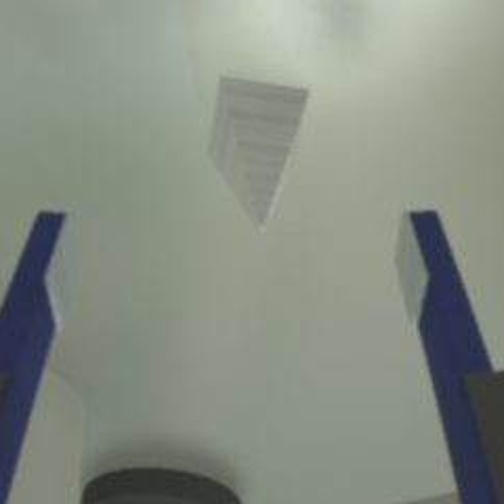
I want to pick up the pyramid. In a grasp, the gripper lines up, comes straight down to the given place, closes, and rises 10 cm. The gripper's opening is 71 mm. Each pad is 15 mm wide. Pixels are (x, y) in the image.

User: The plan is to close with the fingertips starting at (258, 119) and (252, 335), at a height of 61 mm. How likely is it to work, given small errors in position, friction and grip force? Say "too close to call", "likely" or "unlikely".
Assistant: unlikely
